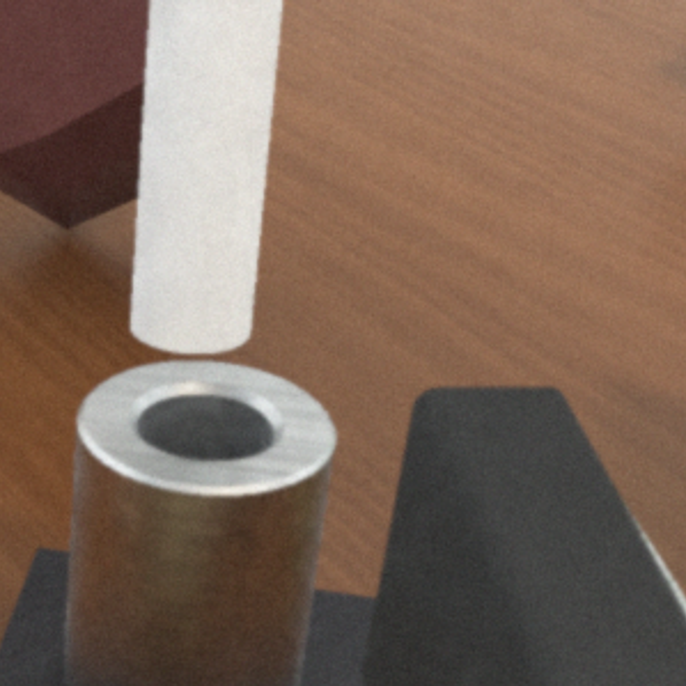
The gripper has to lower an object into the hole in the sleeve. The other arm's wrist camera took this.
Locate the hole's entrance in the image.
[206, 420]

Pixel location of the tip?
[190, 328]

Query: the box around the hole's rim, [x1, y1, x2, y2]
[137, 386, 275, 456]

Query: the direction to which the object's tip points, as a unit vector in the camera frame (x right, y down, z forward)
[-0.01, 0.85, 0.52]

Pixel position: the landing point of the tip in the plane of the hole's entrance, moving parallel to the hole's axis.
[182, 417]

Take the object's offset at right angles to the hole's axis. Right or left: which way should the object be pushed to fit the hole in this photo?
It should be pushed to the right.

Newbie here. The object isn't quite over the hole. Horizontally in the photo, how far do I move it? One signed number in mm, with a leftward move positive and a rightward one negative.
-1.8 mm

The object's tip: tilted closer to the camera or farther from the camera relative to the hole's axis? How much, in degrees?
closer, 4°

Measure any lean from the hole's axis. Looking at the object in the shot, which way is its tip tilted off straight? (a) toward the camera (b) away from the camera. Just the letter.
a
